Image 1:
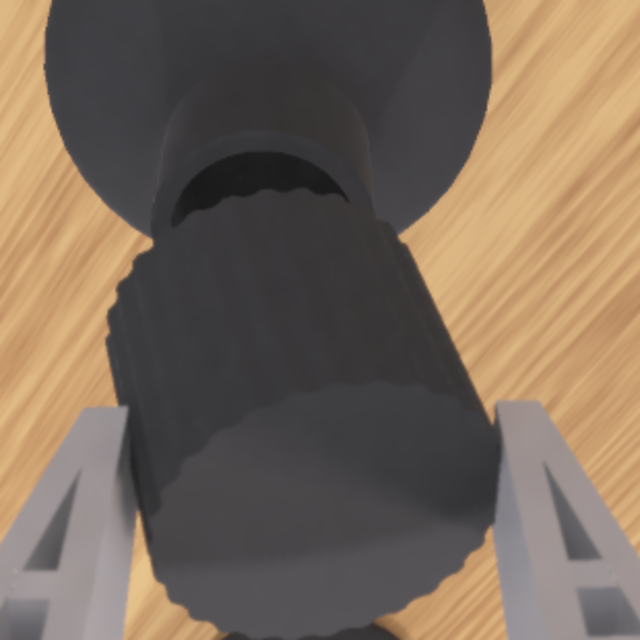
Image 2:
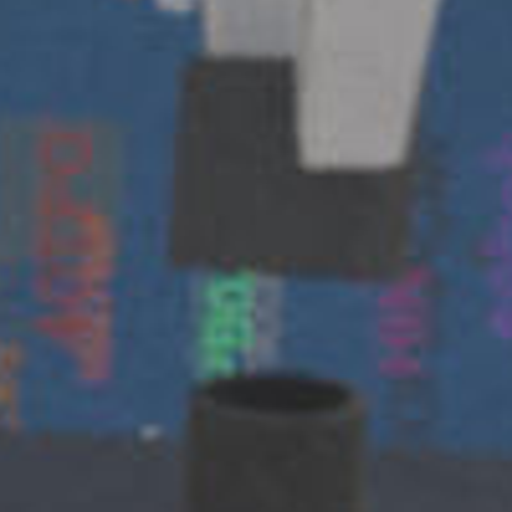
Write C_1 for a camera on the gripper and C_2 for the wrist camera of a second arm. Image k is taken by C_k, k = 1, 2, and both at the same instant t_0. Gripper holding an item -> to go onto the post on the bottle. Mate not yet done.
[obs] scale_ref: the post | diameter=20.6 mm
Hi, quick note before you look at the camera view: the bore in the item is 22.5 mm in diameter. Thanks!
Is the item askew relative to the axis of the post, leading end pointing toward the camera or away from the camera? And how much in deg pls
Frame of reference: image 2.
toward, 14.4°
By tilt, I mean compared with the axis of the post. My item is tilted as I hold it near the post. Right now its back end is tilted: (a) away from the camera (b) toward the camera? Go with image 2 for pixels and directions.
a
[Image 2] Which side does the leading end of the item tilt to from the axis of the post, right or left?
left
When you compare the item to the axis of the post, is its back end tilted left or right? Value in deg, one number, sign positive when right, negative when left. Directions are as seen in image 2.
+1.8
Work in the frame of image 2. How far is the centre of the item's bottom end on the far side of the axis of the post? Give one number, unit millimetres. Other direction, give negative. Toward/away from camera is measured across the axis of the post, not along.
+1
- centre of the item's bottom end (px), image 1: x=266, y=319
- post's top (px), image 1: x=263, y=233
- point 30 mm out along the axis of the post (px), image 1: x=255, y=437
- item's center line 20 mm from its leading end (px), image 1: x=322, y=490
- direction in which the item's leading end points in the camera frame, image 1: [-0.26, -0.62, 0.74]
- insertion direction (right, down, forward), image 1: [-0.04, -0.54, 0.84]
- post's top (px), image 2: x=278, y=393
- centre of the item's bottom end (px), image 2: x=286, y=274
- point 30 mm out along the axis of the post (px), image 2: x=290, y=130
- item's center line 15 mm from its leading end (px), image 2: x=296, y=139
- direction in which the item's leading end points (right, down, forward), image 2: [-0.07, 1.00, 0.05]
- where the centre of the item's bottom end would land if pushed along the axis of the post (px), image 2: x=280, y=392
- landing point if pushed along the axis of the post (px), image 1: x=268, y=236
